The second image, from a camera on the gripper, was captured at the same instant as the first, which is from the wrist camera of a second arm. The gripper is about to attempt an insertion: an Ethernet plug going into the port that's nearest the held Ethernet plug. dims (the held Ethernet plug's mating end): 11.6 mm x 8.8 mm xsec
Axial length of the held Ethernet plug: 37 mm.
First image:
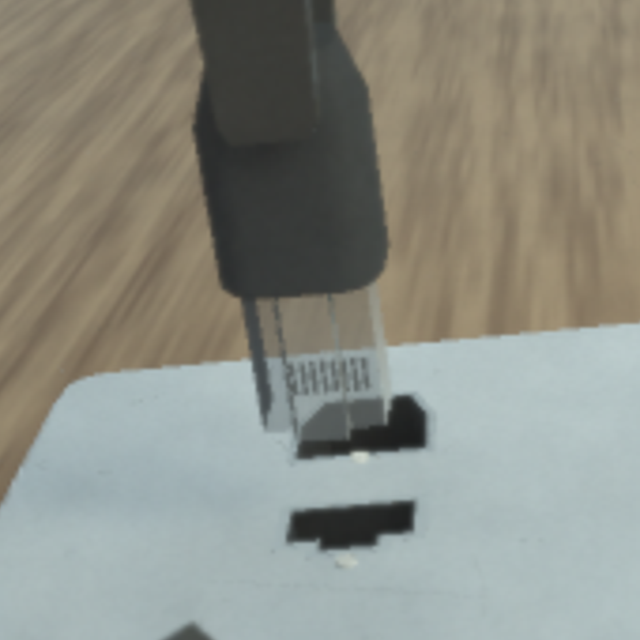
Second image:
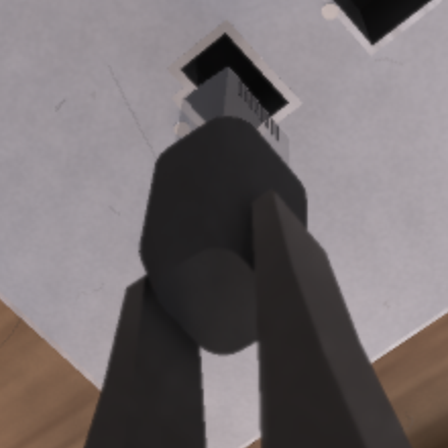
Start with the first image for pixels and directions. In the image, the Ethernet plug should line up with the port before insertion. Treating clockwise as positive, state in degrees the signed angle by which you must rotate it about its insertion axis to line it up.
-3°

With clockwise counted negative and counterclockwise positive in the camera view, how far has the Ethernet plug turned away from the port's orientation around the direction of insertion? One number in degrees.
-3°

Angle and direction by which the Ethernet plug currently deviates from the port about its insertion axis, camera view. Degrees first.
3° clockwise

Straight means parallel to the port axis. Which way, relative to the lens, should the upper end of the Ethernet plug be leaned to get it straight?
Away from the lens

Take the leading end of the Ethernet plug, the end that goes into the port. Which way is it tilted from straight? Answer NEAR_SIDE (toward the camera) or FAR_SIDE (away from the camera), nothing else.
FAR_SIDE

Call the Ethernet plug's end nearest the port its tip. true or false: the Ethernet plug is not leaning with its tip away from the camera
false

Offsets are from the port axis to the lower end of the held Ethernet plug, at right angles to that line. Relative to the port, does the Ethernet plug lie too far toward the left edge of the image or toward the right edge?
It lies too far toward the left edge.

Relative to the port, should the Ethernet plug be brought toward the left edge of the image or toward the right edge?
It should be brought toward the right edge.

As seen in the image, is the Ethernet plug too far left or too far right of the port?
Too far left
